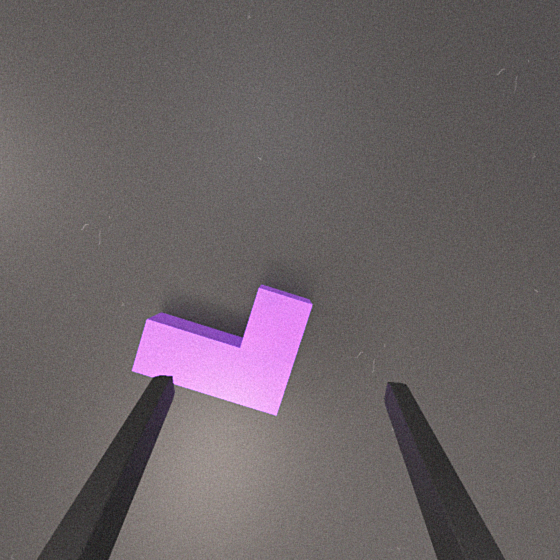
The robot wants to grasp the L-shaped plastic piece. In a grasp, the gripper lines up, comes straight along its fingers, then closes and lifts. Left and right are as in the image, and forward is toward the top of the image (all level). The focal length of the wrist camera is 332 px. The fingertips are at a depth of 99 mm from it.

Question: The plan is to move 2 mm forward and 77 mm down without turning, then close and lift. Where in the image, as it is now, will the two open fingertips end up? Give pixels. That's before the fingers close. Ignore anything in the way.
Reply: (221, 325) and (340, 328)

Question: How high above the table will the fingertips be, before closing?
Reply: 5 mm

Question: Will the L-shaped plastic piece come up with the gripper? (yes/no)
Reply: no

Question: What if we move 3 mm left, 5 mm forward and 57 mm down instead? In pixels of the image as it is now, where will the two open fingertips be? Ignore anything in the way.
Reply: (208, 326) and (342, 330)

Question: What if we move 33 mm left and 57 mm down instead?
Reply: (143, 337) and (277, 341)

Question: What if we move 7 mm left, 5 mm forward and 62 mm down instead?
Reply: (201, 324) and (331, 327)

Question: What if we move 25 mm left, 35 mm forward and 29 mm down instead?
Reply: (129, 263) and (296, 268)

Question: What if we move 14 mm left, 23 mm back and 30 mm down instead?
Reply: (164, 412) and (324, 418)

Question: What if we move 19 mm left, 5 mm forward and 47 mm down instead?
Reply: (165, 330) and (308, 335)
